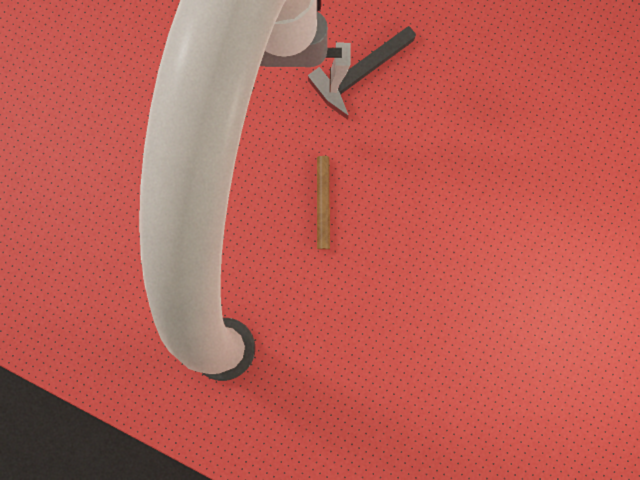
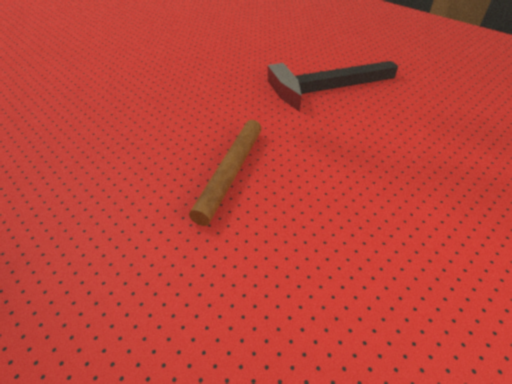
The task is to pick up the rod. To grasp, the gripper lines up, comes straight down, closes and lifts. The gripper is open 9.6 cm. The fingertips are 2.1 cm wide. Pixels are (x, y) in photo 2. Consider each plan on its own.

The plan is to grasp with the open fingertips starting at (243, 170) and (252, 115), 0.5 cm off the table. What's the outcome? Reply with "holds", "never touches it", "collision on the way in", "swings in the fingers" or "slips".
collision on the way in

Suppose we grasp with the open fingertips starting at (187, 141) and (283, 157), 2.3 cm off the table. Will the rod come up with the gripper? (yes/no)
no

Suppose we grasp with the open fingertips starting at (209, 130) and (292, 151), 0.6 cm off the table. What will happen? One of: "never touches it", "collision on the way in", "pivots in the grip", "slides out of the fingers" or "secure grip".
secure grip

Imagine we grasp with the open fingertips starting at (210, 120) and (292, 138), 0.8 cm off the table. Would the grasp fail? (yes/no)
no

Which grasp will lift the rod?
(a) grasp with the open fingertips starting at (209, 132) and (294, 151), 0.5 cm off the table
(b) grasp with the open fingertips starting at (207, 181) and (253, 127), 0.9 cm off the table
(a)

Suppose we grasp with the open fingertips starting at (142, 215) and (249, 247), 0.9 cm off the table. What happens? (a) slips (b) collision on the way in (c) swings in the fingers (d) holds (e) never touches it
e
